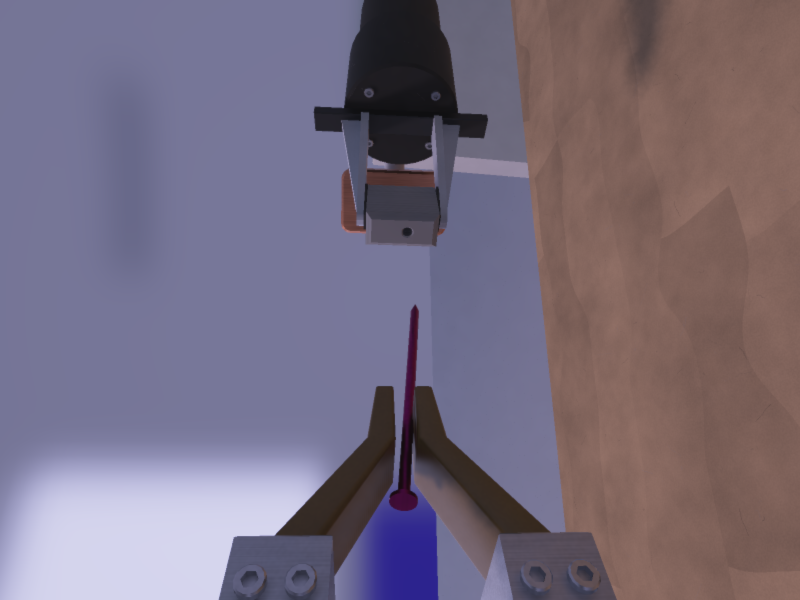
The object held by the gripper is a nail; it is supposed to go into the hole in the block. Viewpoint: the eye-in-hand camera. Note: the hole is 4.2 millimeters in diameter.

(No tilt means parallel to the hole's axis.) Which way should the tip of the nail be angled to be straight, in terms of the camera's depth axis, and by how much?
Toward the camera, 4°
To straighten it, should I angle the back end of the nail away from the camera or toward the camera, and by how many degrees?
Away from the camera, 4 degrees
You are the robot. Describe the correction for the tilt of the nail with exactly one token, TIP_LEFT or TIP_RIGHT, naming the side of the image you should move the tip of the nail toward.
TIP_LEFT
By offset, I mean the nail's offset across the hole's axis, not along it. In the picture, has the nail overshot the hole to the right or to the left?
It has overshot to the right.
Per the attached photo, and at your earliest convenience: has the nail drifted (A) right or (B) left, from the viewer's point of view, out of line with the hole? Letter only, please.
A
